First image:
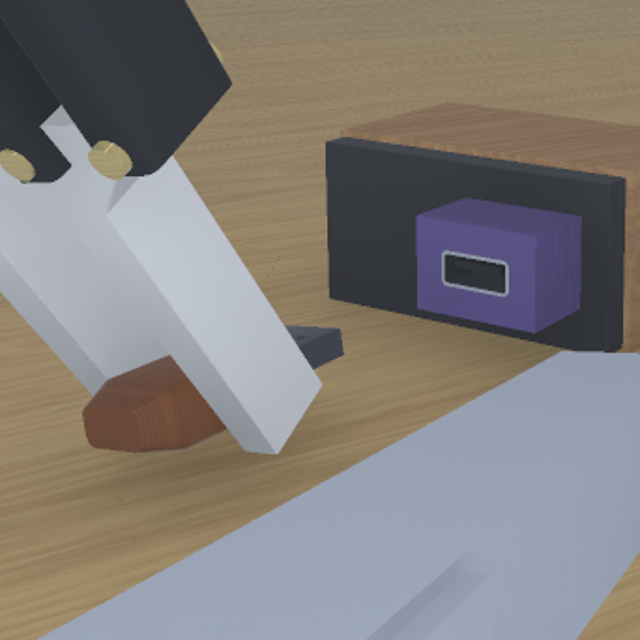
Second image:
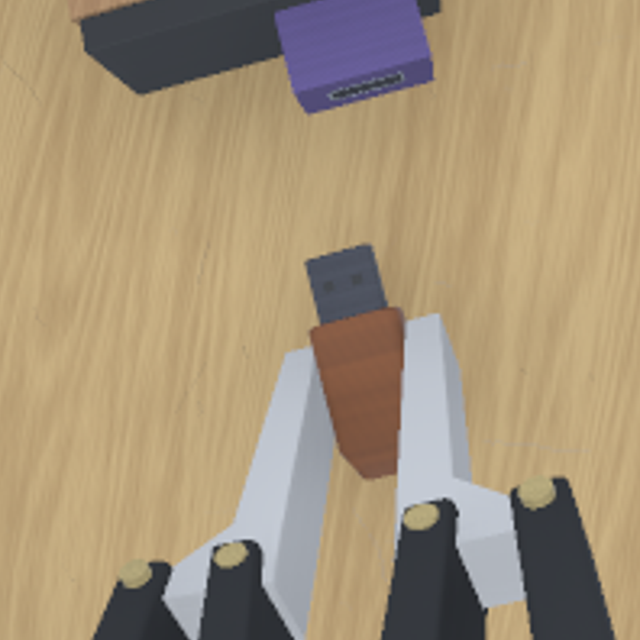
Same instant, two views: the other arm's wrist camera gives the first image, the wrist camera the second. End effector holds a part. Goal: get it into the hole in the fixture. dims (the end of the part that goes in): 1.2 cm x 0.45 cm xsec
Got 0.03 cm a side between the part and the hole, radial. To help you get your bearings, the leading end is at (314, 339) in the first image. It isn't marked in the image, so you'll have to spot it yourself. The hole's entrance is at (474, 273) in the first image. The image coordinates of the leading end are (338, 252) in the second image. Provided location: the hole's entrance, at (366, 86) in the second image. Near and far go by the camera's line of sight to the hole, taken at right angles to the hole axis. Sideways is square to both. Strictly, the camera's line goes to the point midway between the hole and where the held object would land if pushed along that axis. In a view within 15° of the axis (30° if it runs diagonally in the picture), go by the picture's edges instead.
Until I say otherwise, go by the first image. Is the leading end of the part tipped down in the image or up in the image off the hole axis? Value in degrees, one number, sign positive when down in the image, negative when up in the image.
0.0

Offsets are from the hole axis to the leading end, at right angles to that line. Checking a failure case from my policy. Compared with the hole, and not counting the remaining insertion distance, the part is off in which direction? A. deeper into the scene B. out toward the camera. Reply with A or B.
A

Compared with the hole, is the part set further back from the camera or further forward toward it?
Further back

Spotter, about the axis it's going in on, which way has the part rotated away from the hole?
Counterclockwise

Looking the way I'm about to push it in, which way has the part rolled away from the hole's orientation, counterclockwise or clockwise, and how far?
Counterclockwise, 8.1°.

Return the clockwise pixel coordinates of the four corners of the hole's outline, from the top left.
(444, 253), (505, 264), (505, 294), (444, 281)

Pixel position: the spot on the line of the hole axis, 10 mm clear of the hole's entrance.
(440, 288)

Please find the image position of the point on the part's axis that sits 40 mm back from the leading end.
(115, 427)

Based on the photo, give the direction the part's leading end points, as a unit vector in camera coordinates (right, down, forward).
[0.46, -0.18, 0.87]

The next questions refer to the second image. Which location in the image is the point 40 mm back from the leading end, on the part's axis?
(394, 469)

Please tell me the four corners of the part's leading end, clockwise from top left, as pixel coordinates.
(303, 260), (366, 242), (372, 244), (310, 261)

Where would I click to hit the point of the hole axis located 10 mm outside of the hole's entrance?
(380, 140)

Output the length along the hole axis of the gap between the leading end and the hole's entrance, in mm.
26.5 mm

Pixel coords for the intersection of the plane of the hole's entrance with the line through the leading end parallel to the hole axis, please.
(303, 113)

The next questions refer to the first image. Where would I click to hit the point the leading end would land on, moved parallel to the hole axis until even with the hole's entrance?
(415, 295)

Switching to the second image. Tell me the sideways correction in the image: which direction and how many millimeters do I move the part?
Right, 12.3 mm

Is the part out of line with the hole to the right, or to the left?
left
